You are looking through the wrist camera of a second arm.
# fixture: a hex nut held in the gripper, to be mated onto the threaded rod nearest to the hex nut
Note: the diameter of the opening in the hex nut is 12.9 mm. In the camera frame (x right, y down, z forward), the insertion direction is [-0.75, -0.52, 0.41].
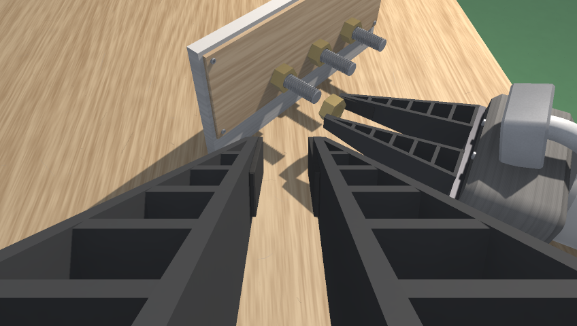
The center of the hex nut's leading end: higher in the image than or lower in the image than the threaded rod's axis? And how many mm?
2 mm lower
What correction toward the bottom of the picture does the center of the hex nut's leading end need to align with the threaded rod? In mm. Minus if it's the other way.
-2
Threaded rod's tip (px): [317, 97]
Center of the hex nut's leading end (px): [327, 106]
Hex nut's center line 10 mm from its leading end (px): [337, 112]
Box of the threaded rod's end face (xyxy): [312, 90, 321, 104]
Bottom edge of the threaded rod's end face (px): [313, 104]
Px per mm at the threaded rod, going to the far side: 0.6
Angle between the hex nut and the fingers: 13°
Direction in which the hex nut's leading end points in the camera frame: [-0.75, -0.52, 0.40]
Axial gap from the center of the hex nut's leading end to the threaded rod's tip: 10 mm
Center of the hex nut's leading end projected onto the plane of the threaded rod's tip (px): [316, 100]
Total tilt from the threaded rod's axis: 0°
